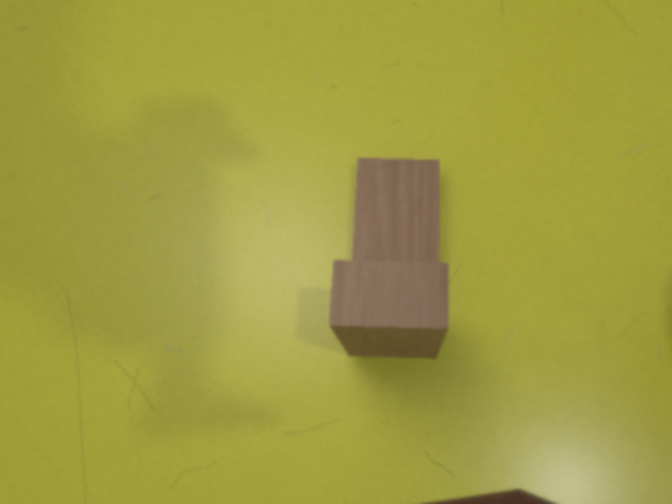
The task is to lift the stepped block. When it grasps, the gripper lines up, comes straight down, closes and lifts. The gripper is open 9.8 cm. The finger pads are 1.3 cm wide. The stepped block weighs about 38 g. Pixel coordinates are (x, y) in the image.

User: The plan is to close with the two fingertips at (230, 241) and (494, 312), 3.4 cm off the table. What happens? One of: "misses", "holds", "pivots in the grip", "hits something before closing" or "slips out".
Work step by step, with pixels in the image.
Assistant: Way in: clear.
The fingers overlap it by 2.4 cm from their tips.
Width at the pads: 3.5 cm
Once gripped, the pads press on it head-on.
Weight: about 38 g
Center of mass: (393, 284), 0.7 cm horizontally from the middle of where it's gripped
The pads can hold that.
Answer: holds
